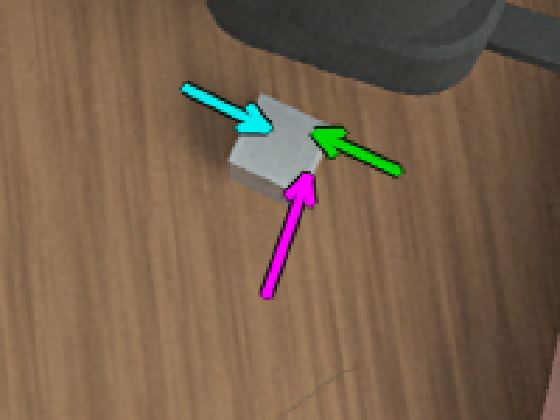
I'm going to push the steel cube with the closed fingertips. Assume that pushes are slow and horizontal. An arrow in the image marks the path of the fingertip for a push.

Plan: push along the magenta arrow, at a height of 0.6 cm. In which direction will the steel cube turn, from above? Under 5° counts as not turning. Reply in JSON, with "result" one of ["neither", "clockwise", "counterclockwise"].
{"result": "counterclockwise"}
